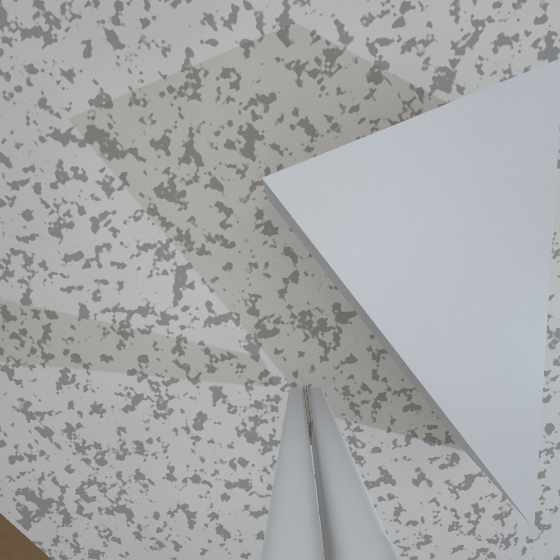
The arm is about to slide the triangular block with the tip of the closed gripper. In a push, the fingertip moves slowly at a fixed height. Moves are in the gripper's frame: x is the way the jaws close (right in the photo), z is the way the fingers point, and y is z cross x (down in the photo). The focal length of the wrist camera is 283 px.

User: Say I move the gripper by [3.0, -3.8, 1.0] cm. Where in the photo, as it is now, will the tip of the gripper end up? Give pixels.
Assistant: [398, 286]

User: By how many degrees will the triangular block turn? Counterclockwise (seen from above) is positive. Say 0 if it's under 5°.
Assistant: 0
